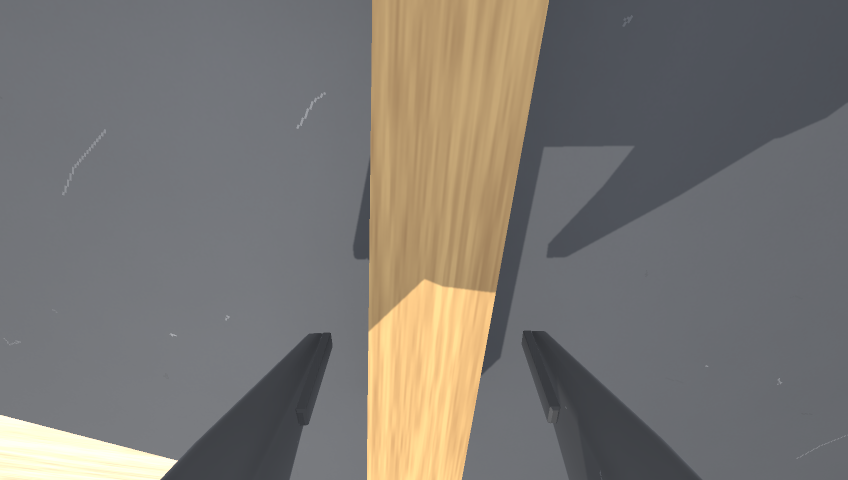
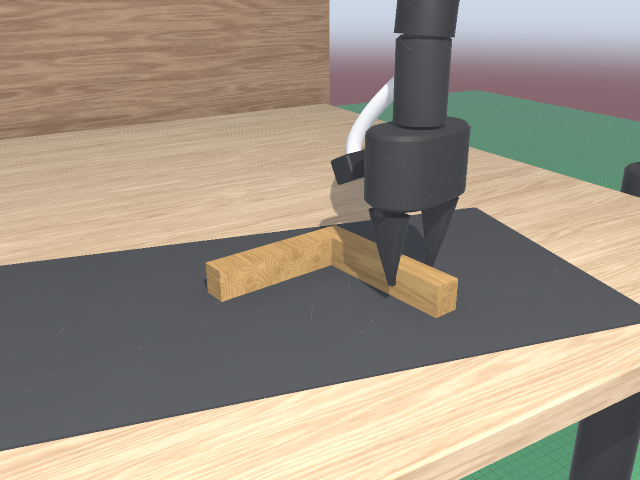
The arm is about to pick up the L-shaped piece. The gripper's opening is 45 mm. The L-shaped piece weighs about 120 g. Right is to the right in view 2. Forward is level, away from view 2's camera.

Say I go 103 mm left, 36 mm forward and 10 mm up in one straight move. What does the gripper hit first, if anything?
The L-shaped piece
